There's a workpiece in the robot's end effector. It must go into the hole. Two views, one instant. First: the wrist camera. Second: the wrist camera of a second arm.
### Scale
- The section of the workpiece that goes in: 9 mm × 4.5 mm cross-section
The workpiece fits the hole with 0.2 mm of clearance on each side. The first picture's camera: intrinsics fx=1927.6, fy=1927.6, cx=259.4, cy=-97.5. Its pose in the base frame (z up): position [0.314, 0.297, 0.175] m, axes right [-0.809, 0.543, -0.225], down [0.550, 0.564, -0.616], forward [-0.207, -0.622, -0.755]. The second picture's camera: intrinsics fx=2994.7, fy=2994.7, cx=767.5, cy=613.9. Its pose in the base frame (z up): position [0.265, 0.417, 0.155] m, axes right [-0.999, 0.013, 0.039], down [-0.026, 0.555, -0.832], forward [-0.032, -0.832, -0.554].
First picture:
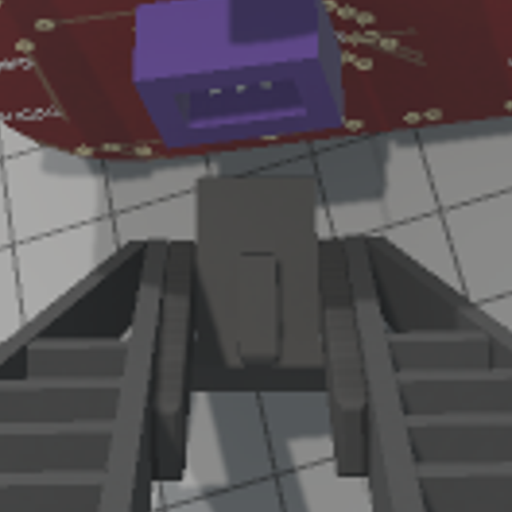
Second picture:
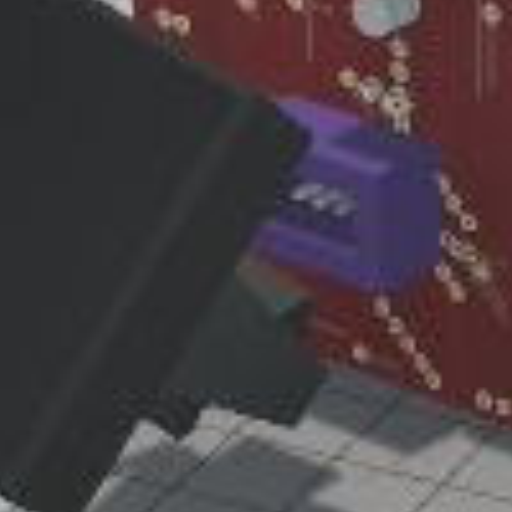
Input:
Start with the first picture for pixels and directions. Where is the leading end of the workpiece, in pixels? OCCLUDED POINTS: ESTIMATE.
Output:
[255, 188]
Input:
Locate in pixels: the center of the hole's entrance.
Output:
[240, 104]
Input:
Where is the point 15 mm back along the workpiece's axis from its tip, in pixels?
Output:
[258, 376]
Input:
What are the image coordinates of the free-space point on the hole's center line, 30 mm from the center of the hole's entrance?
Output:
[237, 482]
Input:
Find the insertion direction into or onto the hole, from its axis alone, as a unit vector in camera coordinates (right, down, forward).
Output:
[0.00, -0.77, 0.63]
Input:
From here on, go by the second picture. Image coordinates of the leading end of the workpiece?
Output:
[265, 285]
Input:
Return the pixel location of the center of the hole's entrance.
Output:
[305, 209]
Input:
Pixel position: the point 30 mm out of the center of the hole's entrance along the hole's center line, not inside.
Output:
[14, 365]
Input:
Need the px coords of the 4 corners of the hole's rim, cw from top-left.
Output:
[255, 162], [353, 196], [355, 257], [258, 222]
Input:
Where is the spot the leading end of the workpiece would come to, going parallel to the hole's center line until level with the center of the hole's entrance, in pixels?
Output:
[310, 260]
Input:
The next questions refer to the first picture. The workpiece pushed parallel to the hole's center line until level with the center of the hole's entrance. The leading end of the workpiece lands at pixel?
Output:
[255, 132]
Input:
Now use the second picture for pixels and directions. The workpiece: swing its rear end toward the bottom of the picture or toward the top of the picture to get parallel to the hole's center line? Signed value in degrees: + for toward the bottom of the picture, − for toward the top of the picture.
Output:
-4
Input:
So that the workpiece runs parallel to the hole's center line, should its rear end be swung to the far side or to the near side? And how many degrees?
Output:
near side, 3°
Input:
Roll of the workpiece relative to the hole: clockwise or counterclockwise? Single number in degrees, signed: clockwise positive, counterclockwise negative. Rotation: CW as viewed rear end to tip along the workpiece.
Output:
14
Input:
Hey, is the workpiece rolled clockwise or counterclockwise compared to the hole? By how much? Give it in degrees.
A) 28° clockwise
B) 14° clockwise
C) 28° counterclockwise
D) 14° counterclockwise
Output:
B
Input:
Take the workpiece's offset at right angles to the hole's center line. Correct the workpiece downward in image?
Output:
No
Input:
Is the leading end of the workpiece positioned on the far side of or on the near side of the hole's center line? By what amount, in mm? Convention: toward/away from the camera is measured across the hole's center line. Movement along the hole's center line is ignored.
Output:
far side, 2 mm
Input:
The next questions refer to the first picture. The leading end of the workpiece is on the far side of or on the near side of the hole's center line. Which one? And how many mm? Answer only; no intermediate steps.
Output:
far side, 4 mm
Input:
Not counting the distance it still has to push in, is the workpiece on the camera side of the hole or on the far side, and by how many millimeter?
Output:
On the far side, 4 mm.
